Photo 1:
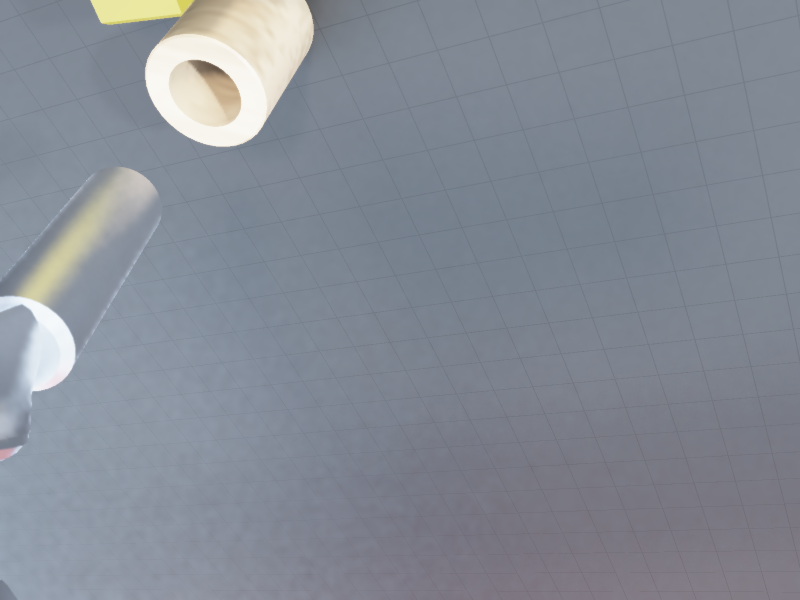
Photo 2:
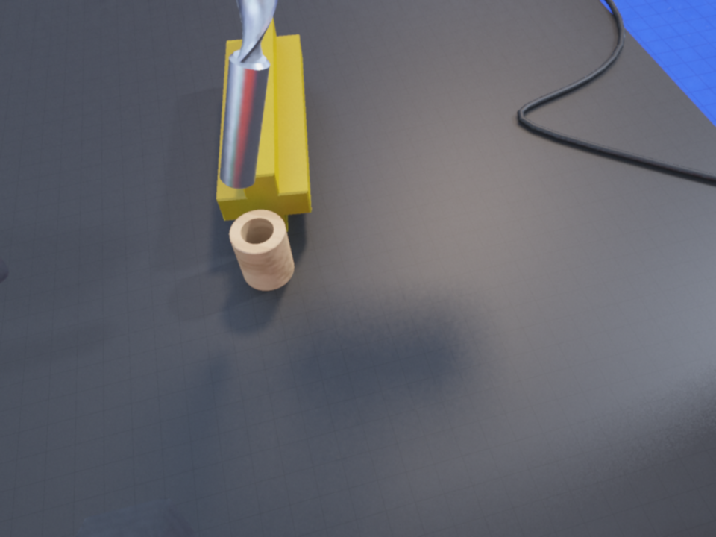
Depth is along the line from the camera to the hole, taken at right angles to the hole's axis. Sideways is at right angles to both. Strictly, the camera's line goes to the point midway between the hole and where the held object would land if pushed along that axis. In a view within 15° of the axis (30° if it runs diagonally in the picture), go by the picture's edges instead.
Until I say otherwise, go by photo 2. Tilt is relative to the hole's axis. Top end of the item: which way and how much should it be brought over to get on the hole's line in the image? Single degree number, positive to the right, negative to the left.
-19°

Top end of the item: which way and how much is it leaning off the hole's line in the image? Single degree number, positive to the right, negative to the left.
19°

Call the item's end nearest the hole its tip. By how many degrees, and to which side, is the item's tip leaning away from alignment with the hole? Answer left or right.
19 degrees, left

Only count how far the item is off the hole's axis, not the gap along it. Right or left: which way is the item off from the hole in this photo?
It's off to the left.

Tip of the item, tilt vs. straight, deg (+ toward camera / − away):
10°

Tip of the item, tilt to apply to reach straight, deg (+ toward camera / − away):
-10°

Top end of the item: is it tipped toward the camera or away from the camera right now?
away
